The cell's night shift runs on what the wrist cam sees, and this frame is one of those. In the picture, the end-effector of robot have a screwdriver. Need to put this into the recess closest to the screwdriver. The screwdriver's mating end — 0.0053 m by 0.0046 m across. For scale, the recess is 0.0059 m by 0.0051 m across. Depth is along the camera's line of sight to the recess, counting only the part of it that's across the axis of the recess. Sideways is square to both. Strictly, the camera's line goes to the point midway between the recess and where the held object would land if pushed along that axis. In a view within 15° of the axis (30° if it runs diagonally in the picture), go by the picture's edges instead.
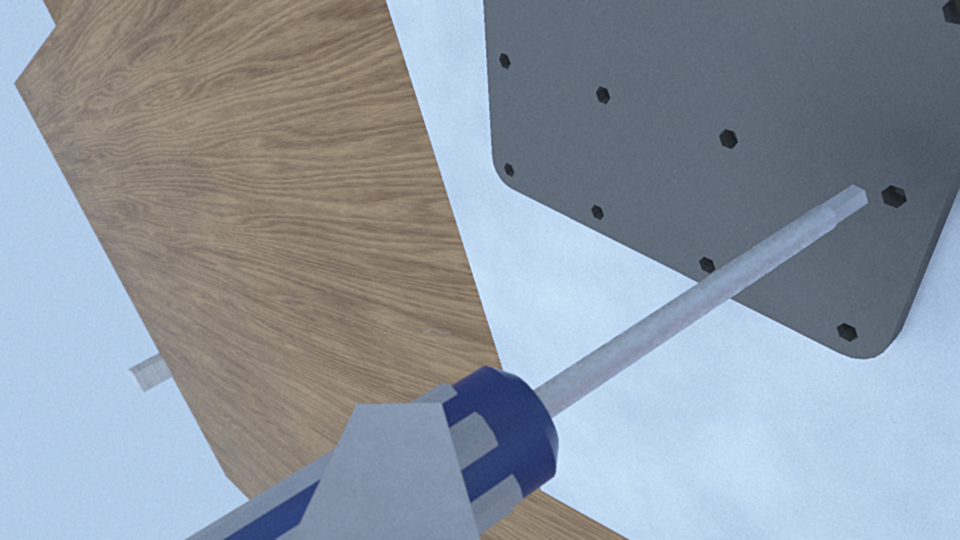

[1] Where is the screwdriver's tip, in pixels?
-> (856, 196)
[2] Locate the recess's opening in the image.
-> (893, 196)
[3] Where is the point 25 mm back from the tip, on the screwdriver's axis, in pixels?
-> (773, 251)
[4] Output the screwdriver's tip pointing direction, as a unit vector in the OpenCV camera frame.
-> [0.81, -0.45, 0.37]
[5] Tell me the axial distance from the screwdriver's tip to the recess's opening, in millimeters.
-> 26.9
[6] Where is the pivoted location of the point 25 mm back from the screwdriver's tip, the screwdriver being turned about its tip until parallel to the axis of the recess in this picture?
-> (791, 250)
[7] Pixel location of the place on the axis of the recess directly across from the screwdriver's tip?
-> (837, 247)
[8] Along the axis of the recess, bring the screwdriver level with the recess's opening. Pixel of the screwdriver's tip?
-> (914, 147)
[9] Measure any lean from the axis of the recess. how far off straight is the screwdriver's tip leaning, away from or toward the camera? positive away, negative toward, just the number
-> -8°
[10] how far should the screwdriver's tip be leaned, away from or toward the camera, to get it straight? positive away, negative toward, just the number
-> +8°
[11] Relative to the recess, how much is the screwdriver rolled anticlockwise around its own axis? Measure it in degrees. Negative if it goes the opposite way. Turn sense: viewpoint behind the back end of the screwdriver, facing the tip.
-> -2
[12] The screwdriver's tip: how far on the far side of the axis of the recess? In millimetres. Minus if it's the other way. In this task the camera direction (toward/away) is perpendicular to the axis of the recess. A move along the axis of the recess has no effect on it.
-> -11.9
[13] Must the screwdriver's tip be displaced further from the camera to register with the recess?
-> Yes
